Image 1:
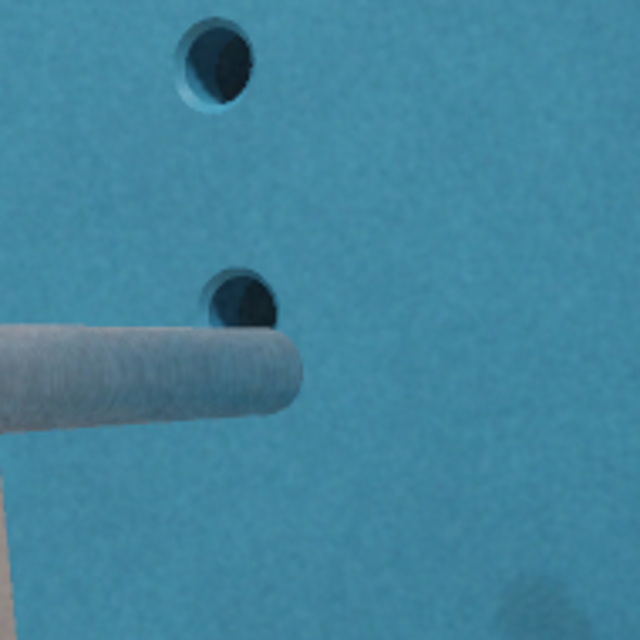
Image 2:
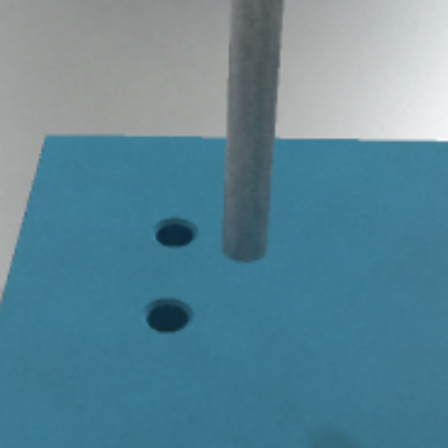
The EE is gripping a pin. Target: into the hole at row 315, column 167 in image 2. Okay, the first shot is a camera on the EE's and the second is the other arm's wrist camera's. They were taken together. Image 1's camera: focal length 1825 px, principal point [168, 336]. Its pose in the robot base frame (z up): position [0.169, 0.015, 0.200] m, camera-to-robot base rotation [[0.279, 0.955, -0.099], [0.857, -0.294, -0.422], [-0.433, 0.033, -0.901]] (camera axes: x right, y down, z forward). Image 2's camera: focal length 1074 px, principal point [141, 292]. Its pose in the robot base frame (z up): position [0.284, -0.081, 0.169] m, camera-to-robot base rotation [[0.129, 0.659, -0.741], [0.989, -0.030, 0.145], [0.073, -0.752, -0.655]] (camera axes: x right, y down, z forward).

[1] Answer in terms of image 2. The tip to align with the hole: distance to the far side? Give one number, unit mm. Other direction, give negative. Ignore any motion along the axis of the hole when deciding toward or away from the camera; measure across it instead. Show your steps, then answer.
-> Image 2: tip at [244, 249], hole at [167, 315]
Image 1: tip at [264, 371], hole at [237, 315]
Let g be the gap along the axis, d the offset away from image 2's camera, and s the offset to the right in image 2
s ≈ 12.4 mm
In image 2 it looks 9.9 mm out along the axis: 0.74 g + 0.67 d - 0.03 s = 9.9
In image 1 it looks 4.7 mm across the axis (down is positive): -1.0 d - 0.06 s = 4.7
Solving: g = 18.8 mm, d = -5.4 mm
Final answer: 5.4

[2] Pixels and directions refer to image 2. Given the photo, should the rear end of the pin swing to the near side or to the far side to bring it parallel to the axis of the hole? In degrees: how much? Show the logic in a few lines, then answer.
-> If it were straight, the pin would be seen about 52° from end-on
It's seen about 54° from end-on
Its rear end leans 54 - 52 = 2° to the far side, so its tip points to the near side
Final answer: near side, 2 degrees

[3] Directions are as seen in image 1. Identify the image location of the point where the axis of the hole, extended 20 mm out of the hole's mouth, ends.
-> [118, 322]

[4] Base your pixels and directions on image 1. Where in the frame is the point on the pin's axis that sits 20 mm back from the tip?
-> [129, 375]

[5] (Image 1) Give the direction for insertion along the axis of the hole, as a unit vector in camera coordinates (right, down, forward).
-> [0.52, -0.04, 0.85]

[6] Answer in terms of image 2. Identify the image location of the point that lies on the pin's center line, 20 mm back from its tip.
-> [250, 135]

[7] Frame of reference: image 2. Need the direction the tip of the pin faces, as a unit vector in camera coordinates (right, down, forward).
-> [0.02, 0.79, 0.62]

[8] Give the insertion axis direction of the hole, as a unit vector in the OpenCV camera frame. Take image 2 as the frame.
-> [0.03, 0.76, 0.65]

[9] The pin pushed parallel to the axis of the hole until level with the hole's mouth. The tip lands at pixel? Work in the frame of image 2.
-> [241, 337]

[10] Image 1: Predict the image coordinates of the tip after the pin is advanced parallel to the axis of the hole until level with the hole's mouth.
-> [365, 359]

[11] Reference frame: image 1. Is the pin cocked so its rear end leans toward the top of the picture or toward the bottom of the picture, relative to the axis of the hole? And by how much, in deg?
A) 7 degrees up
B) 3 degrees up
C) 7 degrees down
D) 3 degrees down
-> B

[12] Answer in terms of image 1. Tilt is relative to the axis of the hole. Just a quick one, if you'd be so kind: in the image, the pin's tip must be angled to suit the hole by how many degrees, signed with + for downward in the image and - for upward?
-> -3°
